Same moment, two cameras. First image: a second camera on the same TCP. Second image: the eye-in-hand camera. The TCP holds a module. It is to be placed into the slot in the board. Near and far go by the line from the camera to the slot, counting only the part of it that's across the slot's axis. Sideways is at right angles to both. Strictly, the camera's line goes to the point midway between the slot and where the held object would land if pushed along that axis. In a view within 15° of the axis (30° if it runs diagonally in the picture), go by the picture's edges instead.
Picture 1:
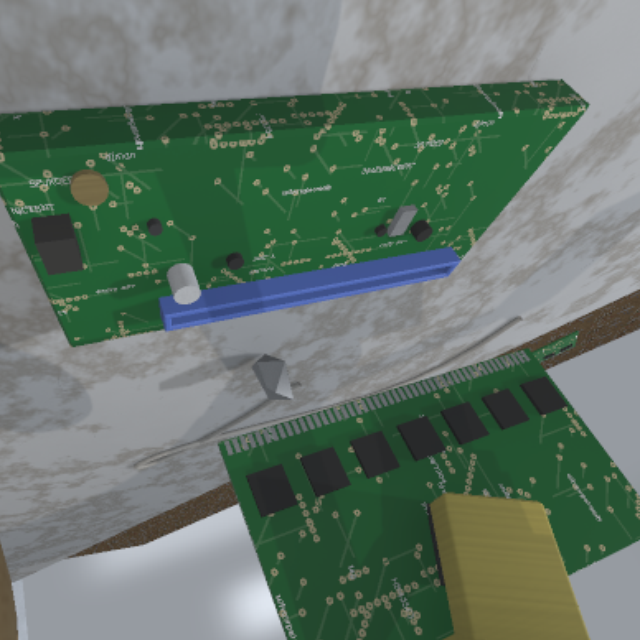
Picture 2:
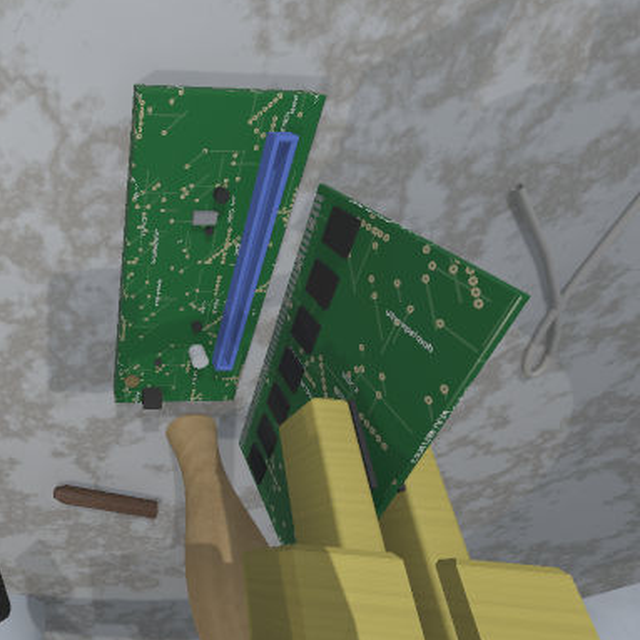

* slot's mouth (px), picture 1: (323, 294)
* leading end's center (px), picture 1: (388, 390)
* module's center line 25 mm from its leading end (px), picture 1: (437, 476)
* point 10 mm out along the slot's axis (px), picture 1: (335, 318)
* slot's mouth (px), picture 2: (250, 274)
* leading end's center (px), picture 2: (272, 338)
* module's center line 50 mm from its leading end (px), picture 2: (370, 481)
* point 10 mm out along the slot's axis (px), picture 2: (259, 287)
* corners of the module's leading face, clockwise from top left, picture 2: (315, 193), (321, 193), (243, 437), (239, 438)
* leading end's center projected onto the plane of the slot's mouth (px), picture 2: (232, 274)
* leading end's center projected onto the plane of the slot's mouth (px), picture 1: (330, 278)
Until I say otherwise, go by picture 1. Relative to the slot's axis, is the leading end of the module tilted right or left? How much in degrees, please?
left, 2°
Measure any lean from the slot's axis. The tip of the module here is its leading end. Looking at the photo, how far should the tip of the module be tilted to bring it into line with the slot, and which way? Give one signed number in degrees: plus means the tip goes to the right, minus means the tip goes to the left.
2°
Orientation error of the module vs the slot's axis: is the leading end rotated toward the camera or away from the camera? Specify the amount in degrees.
toward, 1°
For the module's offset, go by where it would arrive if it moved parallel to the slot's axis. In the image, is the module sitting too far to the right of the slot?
Yes
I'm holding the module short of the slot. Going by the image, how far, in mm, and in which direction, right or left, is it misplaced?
4.1 mm, right
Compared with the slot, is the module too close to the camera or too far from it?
Too close
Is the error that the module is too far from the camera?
No
